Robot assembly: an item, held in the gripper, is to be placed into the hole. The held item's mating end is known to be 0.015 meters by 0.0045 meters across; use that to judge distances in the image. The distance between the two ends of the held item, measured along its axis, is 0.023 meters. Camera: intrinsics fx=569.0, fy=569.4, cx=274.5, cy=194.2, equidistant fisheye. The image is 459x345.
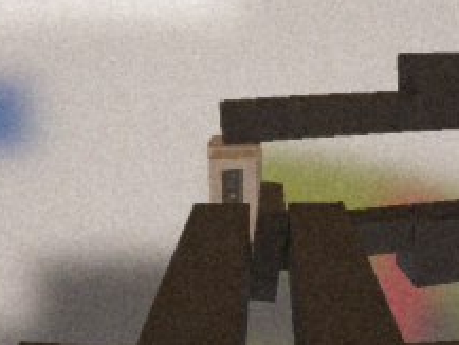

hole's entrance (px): (232, 201)
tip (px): (267, 216)
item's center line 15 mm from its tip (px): (267, 241)
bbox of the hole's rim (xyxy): [221, 169, 244, 231]
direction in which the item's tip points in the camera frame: [-0.01, -0.27, 0.96]
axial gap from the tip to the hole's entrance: 21.9 mm
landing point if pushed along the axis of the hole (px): (267, 188)

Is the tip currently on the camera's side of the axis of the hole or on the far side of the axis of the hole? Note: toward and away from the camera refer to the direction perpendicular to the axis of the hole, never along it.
camera's side

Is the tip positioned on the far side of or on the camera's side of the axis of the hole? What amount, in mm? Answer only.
4.1 mm to the camera's side

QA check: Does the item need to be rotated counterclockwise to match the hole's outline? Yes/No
Yes

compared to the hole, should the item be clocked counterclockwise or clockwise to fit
counterclockwise

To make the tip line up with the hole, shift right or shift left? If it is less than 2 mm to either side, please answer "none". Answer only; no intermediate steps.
left

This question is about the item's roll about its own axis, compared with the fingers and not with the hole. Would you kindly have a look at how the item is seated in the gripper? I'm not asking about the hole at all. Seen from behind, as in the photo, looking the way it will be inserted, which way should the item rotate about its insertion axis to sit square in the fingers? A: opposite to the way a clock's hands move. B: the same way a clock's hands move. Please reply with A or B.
A

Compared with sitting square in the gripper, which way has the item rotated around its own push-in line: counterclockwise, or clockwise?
It has rotated clockwise, by 8 degrees.

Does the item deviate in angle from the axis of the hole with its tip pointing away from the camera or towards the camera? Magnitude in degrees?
0°
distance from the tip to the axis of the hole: 8.9 mm
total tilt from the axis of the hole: 0°
